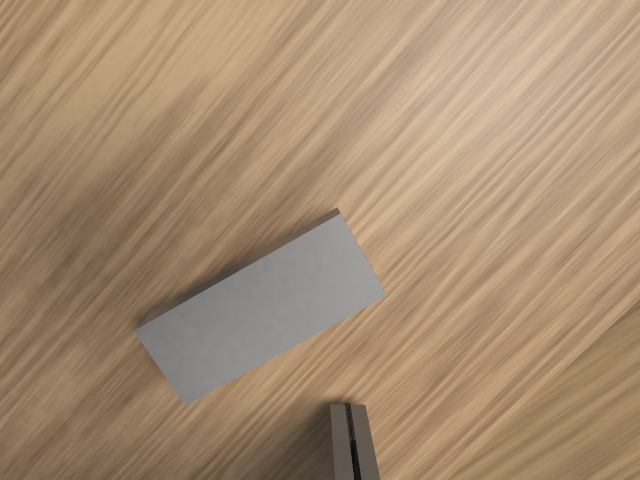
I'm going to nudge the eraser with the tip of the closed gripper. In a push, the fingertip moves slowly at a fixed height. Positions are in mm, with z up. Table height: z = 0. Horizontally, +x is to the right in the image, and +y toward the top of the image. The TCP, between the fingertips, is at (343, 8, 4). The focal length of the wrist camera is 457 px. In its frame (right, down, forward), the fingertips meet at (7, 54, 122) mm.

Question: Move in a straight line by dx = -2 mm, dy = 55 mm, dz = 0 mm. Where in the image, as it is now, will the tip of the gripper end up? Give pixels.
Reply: (338, 241)

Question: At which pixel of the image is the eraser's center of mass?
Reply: (262, 304)

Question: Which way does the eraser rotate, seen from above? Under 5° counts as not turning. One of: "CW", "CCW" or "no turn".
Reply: CCW
